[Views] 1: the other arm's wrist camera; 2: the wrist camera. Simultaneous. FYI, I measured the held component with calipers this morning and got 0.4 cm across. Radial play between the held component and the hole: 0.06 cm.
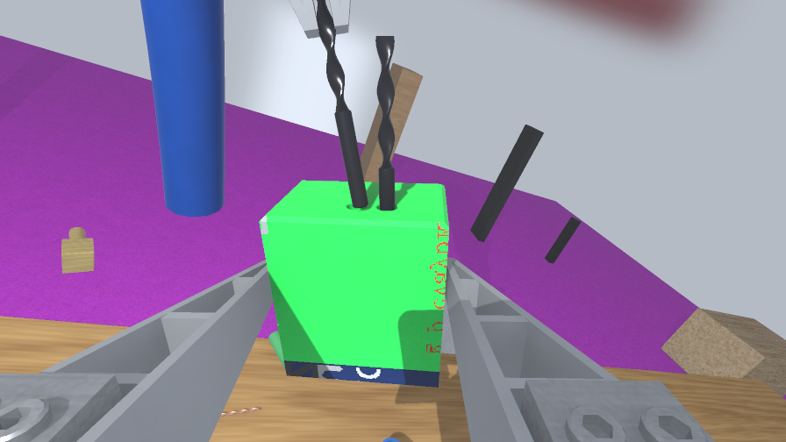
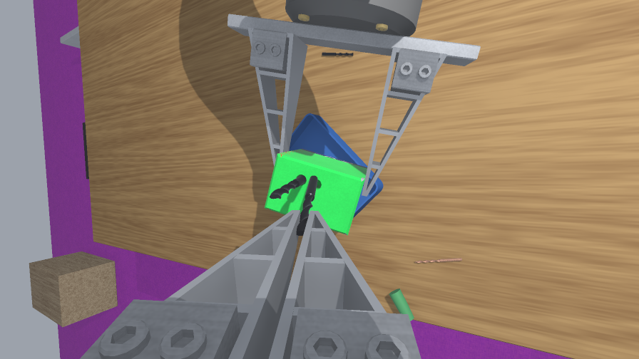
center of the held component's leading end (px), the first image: (360,206)
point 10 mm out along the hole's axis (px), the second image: (311,188)
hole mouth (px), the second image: (315,184)
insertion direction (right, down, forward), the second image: [0.19, -0.15, 0.97]
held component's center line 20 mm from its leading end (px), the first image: (345,124)
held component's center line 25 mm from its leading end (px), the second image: (309,199)
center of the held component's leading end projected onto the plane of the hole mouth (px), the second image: (314,178)
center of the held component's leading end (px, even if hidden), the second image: (313,179)
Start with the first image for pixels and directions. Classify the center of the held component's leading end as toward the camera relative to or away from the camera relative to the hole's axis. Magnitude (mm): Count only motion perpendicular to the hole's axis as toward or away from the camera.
2.9 mm toward
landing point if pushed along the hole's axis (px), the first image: (361,209)
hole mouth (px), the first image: (357,205)
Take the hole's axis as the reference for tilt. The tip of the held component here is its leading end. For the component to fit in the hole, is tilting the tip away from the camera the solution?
Yes
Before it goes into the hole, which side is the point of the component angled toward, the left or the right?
It's angled toward the right.
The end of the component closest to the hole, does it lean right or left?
It leans right.
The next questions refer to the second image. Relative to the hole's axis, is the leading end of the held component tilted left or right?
left
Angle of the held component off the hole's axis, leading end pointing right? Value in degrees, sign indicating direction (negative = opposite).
-7.3
